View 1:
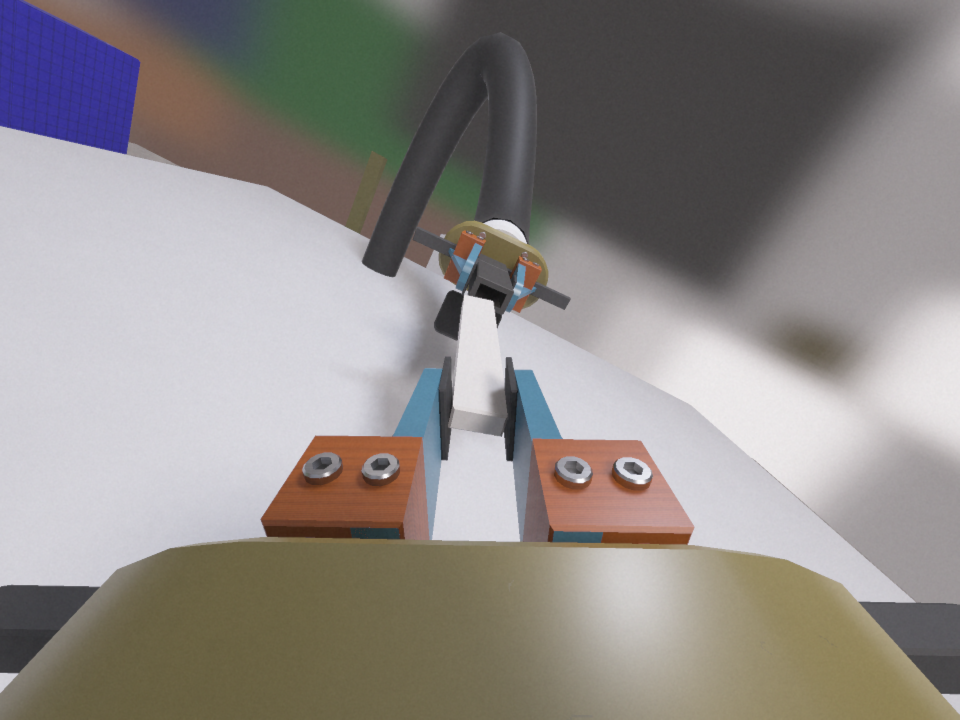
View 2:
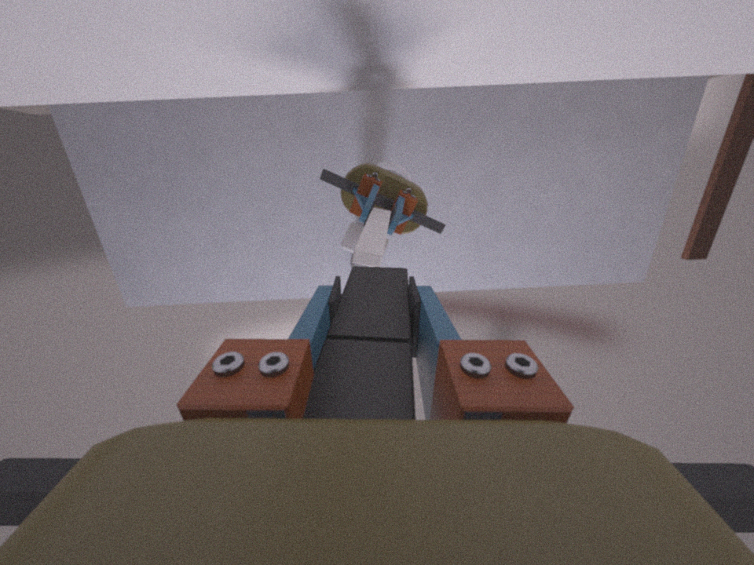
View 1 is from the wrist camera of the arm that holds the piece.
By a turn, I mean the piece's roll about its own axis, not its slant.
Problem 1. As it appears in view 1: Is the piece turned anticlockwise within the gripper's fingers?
No
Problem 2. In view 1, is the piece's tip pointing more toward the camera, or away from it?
Away
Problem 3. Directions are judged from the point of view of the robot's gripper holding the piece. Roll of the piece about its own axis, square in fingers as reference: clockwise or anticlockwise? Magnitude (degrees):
12 degrees clockwise
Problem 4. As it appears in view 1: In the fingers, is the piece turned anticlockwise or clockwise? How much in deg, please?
12 degrees clockwise
